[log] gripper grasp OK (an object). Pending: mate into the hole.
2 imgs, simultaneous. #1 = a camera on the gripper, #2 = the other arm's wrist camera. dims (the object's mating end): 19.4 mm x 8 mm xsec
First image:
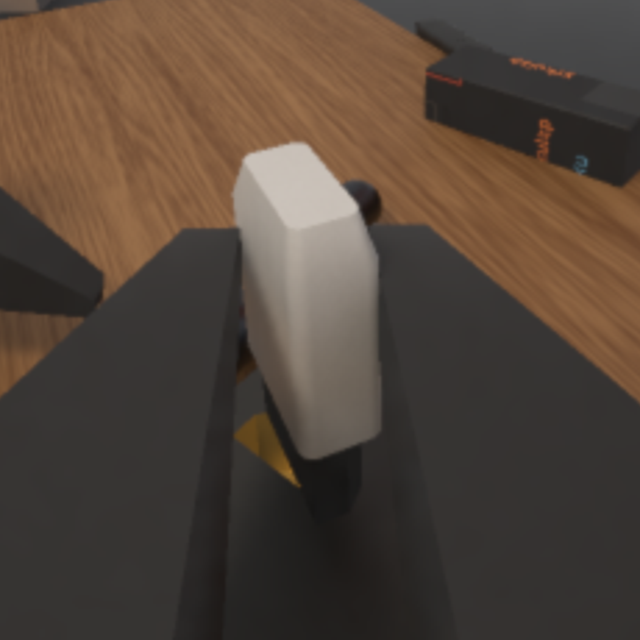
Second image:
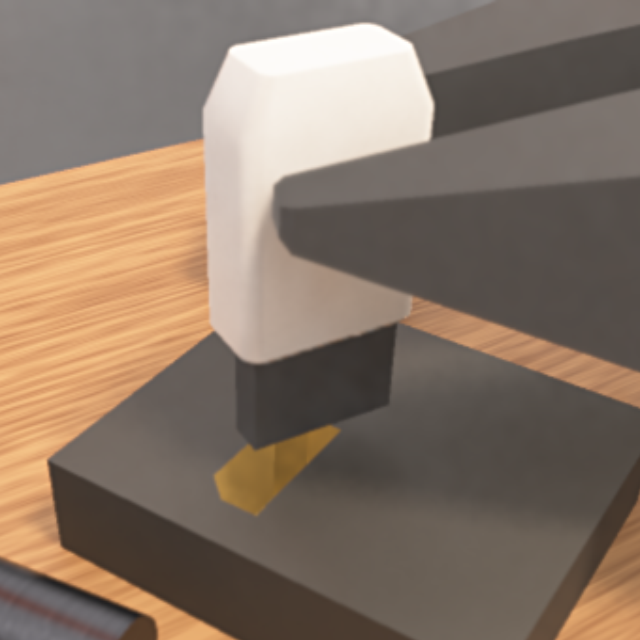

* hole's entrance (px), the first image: (298, 452)
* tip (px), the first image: (315, 455)
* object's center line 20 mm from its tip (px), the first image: (308, 347)
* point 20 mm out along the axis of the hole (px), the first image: (290, 351)
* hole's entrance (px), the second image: (272, 458)
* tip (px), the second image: (307, 411)
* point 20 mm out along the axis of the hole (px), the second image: (274, 326)
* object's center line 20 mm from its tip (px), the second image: (312, 273)
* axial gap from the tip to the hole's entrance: 5.2 mm
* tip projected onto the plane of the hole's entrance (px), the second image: (306, 442)
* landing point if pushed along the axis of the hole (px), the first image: (317, 481)

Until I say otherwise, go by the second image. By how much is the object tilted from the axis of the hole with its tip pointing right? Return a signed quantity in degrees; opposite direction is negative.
0

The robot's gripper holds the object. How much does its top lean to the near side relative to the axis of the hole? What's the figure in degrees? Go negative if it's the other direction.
0

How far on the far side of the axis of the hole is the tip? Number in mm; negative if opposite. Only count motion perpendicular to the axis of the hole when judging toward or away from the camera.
3.3

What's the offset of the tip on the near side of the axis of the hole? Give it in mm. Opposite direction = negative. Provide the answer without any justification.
-3.3

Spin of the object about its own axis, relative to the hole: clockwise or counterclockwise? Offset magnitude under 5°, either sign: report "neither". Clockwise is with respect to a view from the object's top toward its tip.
clockwise

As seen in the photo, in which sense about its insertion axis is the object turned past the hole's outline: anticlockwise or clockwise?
clockwise
